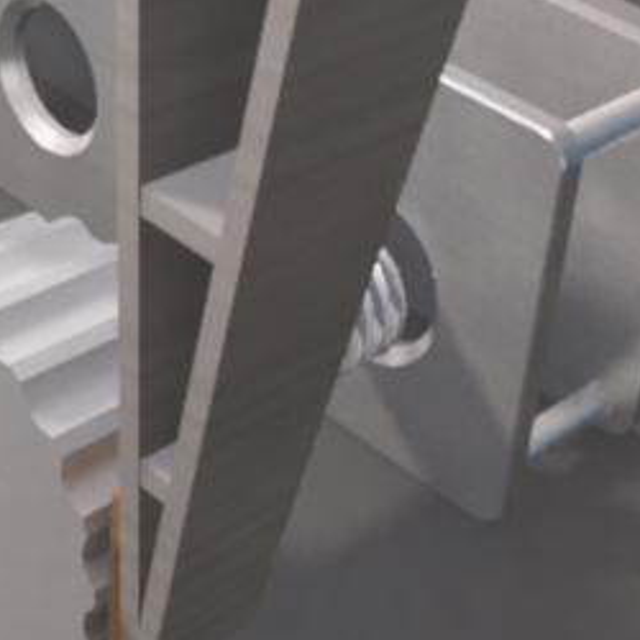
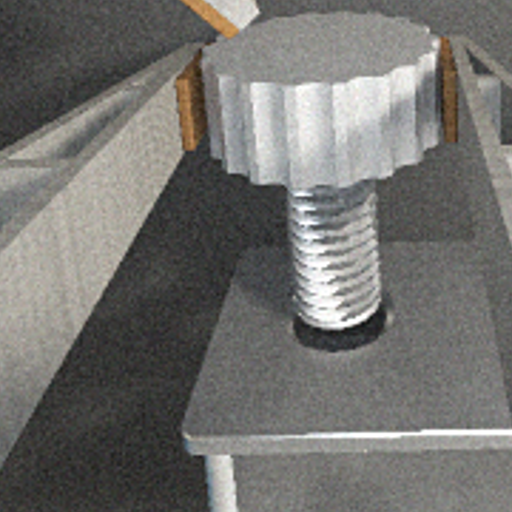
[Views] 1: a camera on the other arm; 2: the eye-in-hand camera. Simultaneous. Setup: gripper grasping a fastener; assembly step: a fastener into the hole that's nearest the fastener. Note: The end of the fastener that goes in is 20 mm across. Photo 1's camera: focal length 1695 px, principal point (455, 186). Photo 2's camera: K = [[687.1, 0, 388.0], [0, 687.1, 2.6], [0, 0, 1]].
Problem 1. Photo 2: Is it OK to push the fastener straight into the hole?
Yes. It's lined up and straight, so push it straight in.
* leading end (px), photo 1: (354, 284)
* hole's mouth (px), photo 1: (367, 276)
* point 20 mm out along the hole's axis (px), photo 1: (255, 331)
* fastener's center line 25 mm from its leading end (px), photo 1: (209, 356)
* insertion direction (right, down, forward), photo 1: [0.66, -0.31, 0.69]
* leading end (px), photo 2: (337, 300)
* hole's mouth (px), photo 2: (339, 310)
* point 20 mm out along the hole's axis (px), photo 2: (334, 232)
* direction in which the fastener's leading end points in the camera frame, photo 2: [0.03, 0.97, 0.25]
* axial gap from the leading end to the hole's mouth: 3 mm
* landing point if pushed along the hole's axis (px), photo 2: (338, 310)
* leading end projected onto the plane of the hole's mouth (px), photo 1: (369, 277)
